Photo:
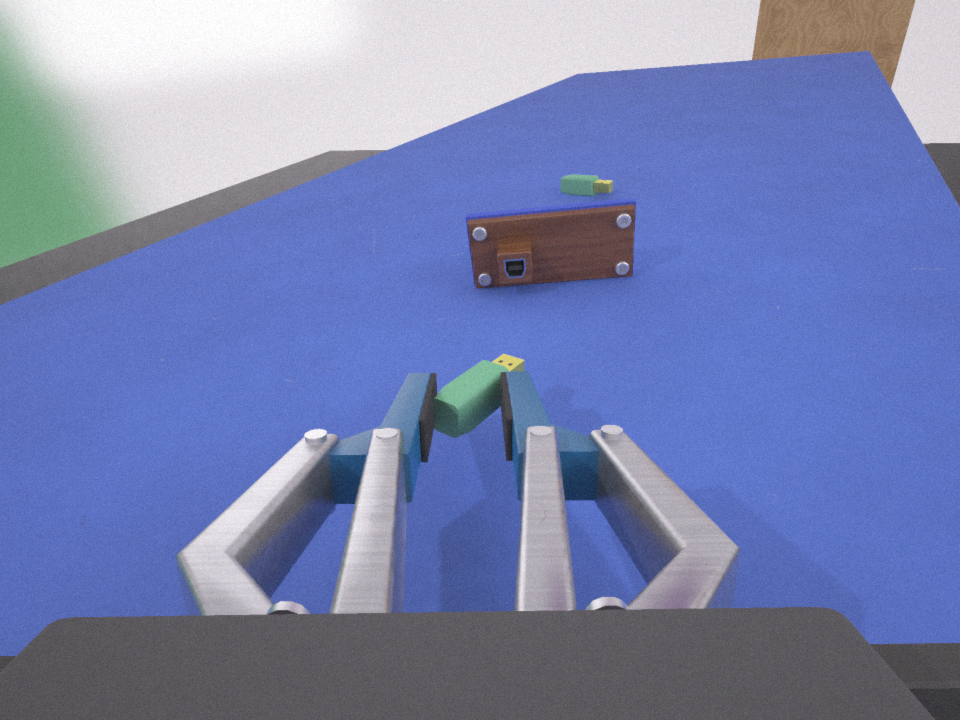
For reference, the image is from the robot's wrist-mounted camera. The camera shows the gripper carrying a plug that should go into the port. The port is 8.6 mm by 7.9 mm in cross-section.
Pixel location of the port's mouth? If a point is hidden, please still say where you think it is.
(515,268)
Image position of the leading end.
(513,366)
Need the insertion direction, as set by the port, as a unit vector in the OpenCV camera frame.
[0.06, -0.55, 0.83]
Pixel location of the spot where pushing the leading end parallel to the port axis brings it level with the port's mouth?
(514,263)
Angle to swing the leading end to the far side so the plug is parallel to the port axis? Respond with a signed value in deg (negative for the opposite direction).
-8
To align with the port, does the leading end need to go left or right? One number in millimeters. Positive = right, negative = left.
0
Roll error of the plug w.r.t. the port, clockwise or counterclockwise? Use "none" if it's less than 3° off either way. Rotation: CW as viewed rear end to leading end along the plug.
Clockwise
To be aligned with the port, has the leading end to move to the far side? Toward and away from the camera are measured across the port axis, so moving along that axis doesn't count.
Yes
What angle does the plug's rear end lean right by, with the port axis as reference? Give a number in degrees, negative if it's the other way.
-30
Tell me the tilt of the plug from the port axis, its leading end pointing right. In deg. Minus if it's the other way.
30
